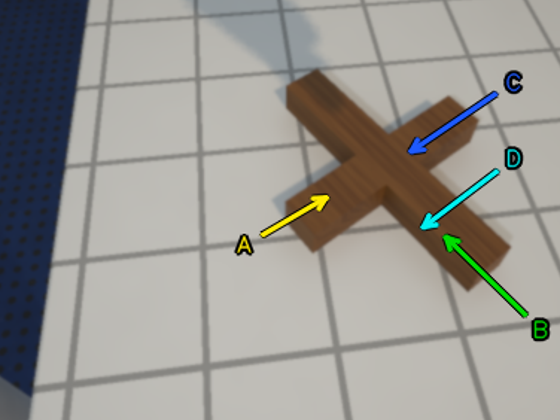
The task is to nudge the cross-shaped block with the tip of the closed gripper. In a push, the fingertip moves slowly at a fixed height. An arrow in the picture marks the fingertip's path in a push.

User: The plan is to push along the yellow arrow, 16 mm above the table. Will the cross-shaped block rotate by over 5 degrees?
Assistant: No
